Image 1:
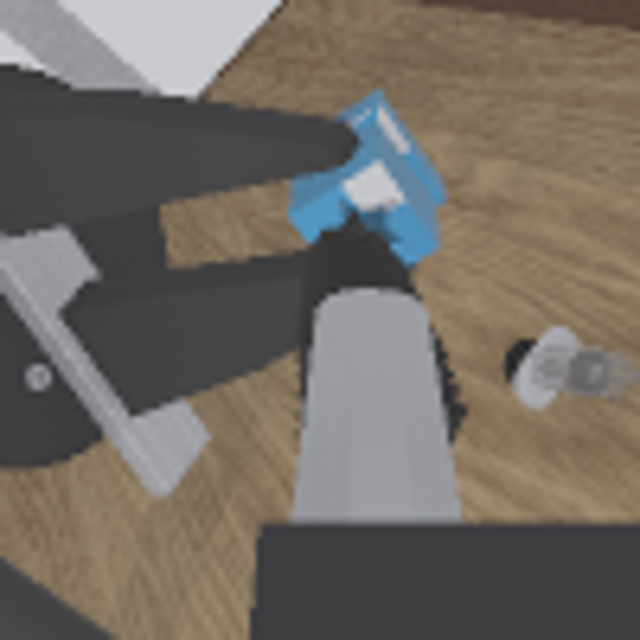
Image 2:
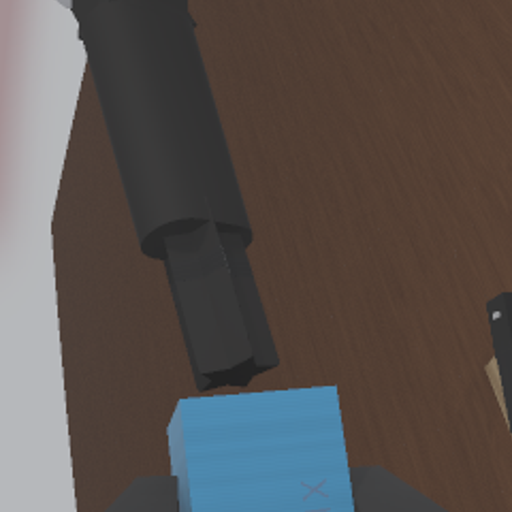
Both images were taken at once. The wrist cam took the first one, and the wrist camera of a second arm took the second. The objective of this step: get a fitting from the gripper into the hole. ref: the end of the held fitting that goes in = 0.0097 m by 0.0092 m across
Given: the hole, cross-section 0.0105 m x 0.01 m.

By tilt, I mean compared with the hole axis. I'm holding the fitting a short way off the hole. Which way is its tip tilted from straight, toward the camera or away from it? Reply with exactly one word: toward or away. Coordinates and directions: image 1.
away

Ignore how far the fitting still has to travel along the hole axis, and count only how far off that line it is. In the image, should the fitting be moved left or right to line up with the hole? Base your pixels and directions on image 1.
Right

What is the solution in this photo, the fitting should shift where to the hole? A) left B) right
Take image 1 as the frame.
B

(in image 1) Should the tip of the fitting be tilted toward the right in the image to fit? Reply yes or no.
yes

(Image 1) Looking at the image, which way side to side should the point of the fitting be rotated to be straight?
Right

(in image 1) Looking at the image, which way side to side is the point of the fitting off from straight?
Left
